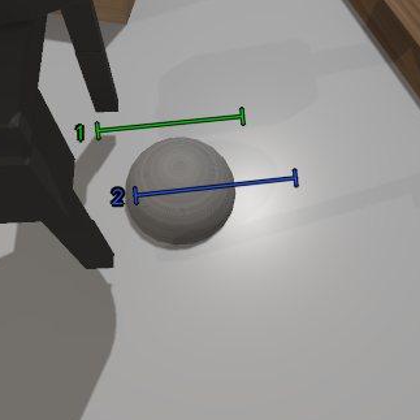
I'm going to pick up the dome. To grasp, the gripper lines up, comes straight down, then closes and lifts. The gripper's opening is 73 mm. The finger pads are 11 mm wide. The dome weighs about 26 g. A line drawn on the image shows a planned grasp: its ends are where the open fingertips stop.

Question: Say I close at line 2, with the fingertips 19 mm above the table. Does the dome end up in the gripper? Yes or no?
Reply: No
